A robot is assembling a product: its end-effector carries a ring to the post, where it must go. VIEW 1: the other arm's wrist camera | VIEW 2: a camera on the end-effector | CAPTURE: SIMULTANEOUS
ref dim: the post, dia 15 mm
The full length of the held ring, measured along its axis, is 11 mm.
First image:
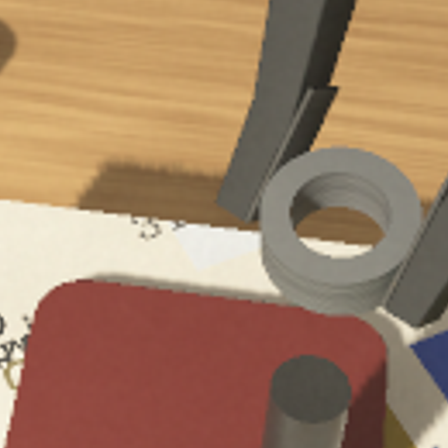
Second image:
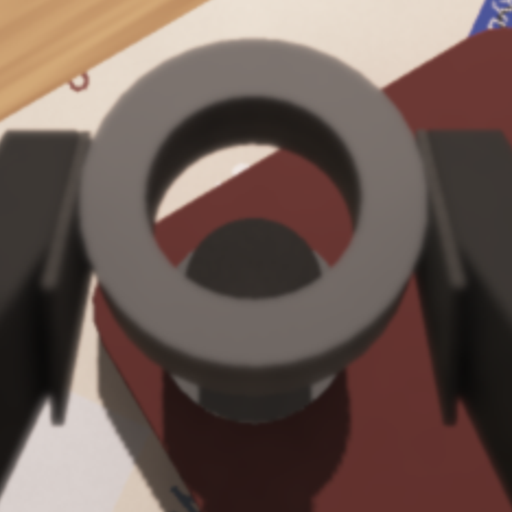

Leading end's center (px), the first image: (338, 247)
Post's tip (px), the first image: (310, 388)
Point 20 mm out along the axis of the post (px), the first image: (322, 324)
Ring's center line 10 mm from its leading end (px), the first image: (340, 215)
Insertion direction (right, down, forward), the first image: [-0.03, 0.66, 0.75]
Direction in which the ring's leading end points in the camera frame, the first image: [0.07, 0.56, 0.83]
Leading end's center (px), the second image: (253, 238)
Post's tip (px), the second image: (253, 286)
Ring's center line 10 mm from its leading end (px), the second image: (253, 198)
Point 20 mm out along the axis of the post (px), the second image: (253, 261)
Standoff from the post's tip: 41 mm
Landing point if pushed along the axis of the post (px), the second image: (253, 293)
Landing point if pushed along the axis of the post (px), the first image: (313, 385)

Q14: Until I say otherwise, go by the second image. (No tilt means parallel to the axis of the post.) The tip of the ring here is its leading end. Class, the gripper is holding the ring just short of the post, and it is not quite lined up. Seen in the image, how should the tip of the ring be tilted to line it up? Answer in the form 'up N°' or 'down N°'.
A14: up 9.1°

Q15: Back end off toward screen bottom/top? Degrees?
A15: Toward screen top, 9.1°

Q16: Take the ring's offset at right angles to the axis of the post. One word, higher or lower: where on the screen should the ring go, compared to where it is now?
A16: higher

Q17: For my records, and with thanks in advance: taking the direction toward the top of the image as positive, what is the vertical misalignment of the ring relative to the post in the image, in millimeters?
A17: -1 mm

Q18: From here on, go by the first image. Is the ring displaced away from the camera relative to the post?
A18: Yes

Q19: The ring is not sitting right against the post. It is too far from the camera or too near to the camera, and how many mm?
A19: Too far from the camera, by 1 mm.
